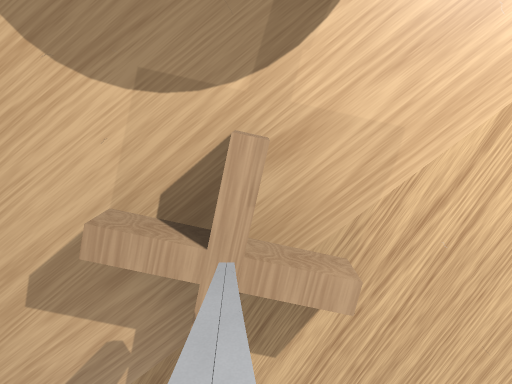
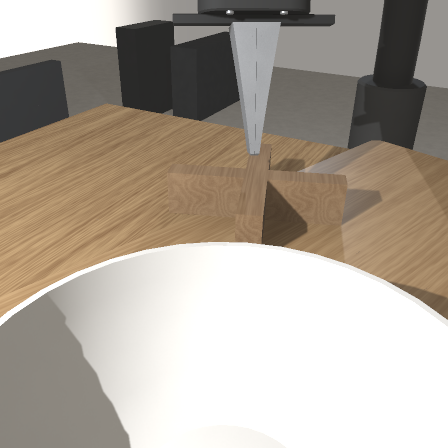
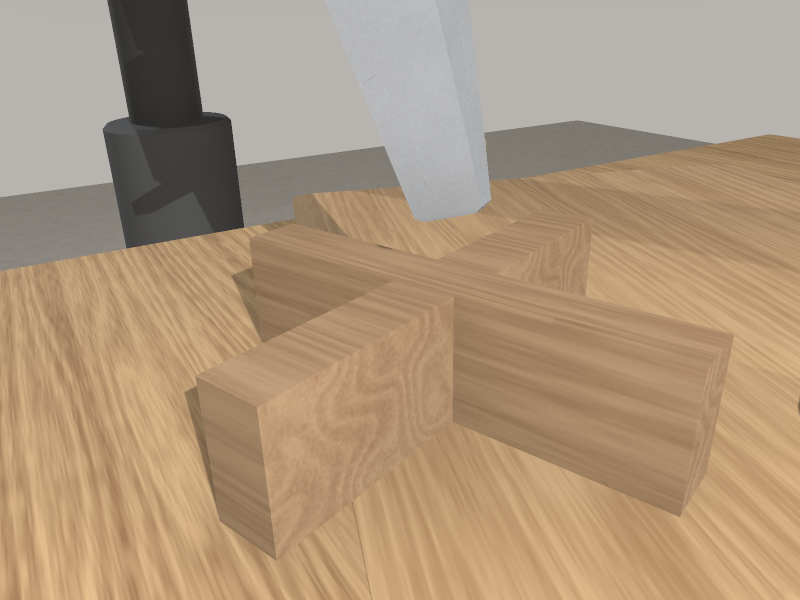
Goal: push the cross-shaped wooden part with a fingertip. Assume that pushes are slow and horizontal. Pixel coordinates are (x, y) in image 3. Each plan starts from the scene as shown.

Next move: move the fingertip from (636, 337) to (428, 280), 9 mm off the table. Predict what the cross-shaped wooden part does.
It slides, and turns counterclockwise by about 45° (seen from above).

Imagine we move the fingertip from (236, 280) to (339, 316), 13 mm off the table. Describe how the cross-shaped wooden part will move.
It slides along with almost no turn.

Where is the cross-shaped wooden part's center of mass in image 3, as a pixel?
(444, 338)
